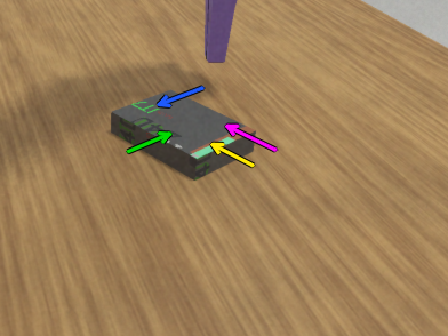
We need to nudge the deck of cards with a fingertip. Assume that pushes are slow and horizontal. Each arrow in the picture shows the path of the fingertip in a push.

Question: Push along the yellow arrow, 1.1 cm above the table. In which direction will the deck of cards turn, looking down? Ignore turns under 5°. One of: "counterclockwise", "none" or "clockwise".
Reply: none
